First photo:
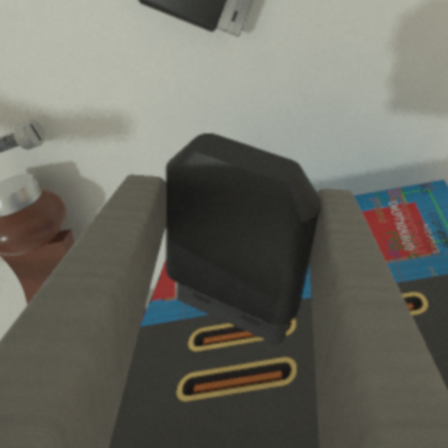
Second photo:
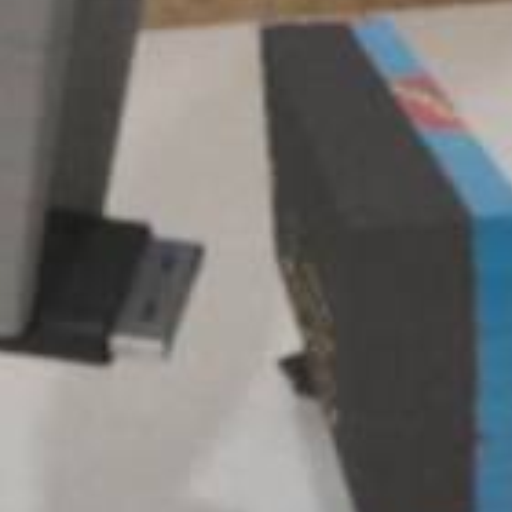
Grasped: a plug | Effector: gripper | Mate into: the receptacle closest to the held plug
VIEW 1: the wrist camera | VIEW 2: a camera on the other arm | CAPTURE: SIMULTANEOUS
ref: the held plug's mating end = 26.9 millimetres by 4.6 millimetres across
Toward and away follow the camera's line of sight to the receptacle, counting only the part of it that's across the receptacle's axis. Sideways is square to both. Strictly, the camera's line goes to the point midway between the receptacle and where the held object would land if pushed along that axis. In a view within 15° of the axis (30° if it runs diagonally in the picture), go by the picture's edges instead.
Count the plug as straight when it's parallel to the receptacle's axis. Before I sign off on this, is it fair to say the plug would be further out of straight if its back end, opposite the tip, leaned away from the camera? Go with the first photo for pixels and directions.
No

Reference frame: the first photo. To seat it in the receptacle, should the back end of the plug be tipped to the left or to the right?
left

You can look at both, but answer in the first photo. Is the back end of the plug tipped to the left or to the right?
right

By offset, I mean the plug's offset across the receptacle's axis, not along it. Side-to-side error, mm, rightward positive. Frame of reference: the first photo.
3 mm

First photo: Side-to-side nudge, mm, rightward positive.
-3 mm

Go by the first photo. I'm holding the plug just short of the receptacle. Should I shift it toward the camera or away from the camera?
I should shift it away from the camera.

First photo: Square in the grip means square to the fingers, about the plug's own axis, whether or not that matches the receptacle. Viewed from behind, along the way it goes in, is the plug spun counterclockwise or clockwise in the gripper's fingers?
clockwise

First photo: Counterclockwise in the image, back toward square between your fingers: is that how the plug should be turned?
Yes

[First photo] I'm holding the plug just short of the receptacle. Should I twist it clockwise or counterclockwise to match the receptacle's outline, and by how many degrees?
Counterclockwise, 22 degrees.

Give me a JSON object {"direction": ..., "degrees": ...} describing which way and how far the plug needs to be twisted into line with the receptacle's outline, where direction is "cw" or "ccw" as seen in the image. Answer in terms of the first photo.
{"direction": "ccw", "degrees": 22}
